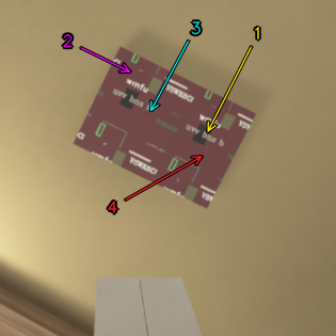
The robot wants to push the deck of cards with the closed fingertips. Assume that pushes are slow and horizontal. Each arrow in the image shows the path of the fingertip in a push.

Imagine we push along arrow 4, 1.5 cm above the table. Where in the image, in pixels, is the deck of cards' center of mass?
(162, 127)

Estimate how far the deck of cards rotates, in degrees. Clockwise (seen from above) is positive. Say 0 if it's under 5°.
-36
